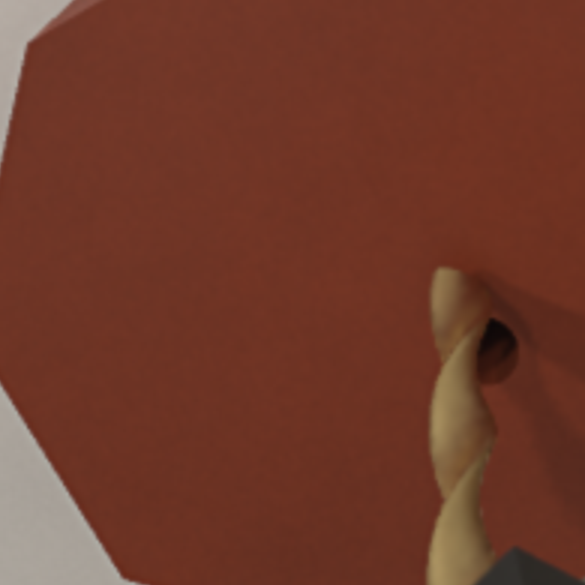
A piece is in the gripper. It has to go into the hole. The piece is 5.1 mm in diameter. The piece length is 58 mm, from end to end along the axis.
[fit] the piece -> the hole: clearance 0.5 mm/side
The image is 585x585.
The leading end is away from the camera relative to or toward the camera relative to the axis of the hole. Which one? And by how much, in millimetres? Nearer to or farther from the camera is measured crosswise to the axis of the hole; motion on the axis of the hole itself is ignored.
Toward, 6 mm

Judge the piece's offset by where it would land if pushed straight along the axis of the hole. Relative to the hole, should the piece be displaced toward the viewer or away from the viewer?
Away from the viewer

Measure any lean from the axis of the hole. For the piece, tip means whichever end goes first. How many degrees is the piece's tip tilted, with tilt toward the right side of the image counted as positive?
-8°

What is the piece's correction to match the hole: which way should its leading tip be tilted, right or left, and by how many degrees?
Right, 8 degrees

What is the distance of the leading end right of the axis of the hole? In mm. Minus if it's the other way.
-3

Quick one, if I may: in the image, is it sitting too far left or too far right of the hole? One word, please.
left

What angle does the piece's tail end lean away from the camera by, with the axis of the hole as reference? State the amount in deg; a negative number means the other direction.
17

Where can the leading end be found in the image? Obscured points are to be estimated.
(461, 284)

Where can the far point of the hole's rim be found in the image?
(476, 385)

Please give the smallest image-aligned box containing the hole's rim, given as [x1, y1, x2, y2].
[446, 316, 519, 386]

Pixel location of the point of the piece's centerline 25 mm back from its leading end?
(464, 540)

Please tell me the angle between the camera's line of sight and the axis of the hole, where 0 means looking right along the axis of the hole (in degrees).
26 degrees

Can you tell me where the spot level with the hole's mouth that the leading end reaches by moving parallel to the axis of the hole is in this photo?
(463, 275)

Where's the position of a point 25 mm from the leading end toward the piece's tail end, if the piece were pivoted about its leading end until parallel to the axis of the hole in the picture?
(429, 441)
